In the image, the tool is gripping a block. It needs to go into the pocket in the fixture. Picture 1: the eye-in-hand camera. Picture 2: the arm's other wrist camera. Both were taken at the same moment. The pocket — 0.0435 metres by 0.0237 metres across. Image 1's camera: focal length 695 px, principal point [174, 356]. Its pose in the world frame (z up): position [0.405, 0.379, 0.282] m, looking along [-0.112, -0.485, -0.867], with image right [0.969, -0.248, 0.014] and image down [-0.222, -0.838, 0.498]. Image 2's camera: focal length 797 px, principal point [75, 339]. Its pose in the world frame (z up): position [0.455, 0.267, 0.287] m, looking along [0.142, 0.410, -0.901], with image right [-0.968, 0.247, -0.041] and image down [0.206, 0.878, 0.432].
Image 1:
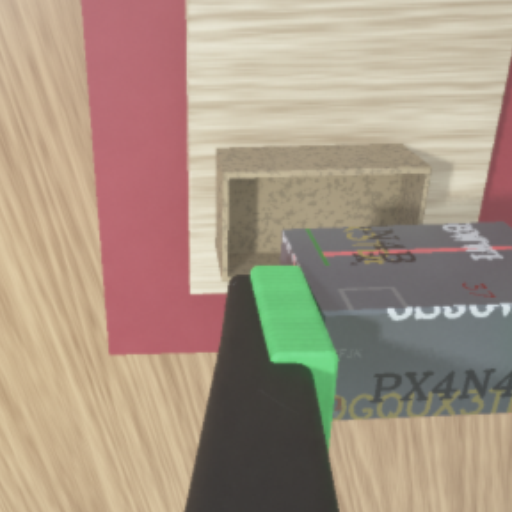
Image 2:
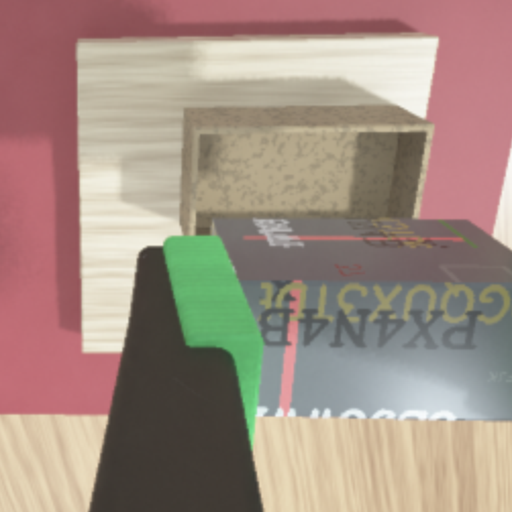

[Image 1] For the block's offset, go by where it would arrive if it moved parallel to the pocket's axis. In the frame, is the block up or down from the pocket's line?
It's up from the line in the frame.
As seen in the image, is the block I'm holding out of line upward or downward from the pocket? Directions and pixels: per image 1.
upward
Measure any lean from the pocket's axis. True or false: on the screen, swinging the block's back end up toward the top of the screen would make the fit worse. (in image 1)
False
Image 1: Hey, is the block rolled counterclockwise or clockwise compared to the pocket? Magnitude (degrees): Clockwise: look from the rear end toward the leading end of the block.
0°
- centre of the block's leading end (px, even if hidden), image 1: [384, 273]
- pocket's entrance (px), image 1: [322, 227]
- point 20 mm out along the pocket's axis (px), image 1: [342, 260]
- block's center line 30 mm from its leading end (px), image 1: [448, 362]
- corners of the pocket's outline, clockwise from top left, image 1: [228, 178], [426, 173], [410, 272], [227, 277]
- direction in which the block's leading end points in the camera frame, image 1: [-0.05, -0.53, 0.85]
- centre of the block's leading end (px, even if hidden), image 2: [330, 275]
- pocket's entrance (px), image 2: [306, 192]
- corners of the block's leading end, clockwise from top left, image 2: [214, 220], [461, 221], [442, 328], [209, 325]
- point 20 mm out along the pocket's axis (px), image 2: [331, 222]
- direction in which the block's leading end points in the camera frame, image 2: [0.07, -0.40, 0.92]
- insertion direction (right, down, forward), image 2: [0.04, -0.43, 0.90]
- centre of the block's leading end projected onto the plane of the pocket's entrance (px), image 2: [286, 211]
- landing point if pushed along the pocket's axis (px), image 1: [340, 210]
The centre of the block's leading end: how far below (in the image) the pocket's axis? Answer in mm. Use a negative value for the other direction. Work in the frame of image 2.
3.8
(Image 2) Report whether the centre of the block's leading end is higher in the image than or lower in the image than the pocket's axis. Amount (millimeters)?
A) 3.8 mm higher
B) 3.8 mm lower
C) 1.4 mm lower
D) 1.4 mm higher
B
